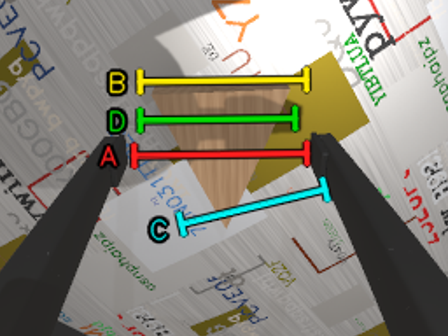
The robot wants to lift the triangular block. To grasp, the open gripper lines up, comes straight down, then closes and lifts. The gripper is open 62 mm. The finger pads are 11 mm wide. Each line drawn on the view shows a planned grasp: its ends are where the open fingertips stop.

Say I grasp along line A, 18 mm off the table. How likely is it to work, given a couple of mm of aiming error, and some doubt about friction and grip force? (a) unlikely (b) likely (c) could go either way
a
